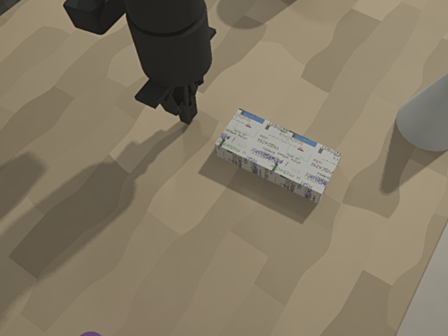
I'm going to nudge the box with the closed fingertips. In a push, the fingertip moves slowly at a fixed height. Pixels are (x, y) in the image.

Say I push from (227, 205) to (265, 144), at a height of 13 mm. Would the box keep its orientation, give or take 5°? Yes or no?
No
